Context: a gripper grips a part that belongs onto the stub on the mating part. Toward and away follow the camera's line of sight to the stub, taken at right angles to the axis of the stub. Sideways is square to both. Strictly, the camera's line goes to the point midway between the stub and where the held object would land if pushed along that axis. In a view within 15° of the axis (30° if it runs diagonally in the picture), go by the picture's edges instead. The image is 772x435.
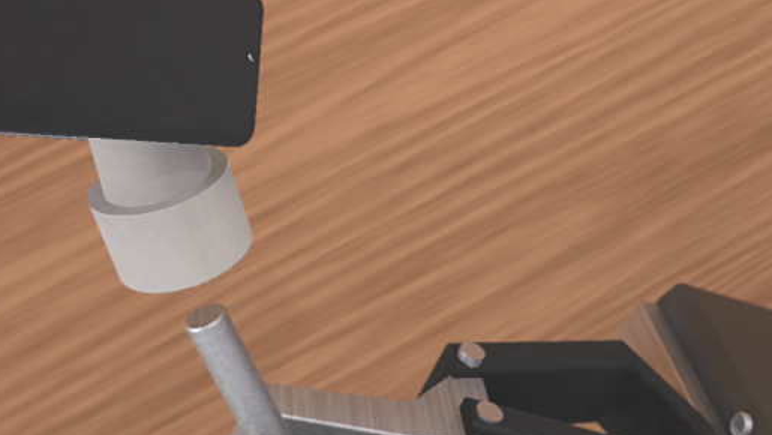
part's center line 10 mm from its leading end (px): (161, 185)
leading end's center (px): (187, 254)
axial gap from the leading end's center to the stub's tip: 9 mm
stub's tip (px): (204, 315)
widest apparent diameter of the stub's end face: 45 px
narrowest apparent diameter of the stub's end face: 22 px
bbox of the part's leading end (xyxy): [120, 219, 252, 294]
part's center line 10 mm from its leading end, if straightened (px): (152, 189)
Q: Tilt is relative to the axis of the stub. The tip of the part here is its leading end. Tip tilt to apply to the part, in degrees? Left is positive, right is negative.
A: -6°
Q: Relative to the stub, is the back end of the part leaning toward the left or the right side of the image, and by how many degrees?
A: Toward the right side, 6 degrees
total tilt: 6 degrees
